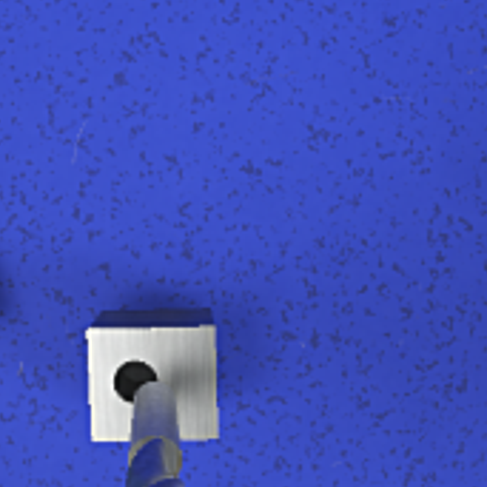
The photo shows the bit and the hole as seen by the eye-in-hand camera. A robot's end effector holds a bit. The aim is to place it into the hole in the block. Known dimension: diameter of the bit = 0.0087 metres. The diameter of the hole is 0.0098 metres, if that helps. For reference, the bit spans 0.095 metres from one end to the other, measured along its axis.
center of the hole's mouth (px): [135, 382]
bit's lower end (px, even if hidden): [154, 401]
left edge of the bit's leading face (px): [137, 401]
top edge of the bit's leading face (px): [154, 384]
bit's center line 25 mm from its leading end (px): [154, 433]
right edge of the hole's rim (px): [157, 382]
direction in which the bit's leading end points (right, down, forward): [-0.01, 0.00, 1.00]
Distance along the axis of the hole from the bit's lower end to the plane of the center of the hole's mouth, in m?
Unclear from nearly end-on: probably 0.008 to 0.028 m. A look from the side would settle it.
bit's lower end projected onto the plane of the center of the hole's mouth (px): [156, 389]
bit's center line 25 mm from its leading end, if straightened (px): [149, 432]
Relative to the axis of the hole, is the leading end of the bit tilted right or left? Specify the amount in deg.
2° left
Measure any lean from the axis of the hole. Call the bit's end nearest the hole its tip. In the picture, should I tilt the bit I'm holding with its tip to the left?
No
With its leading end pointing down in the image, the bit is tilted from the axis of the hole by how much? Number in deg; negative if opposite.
0
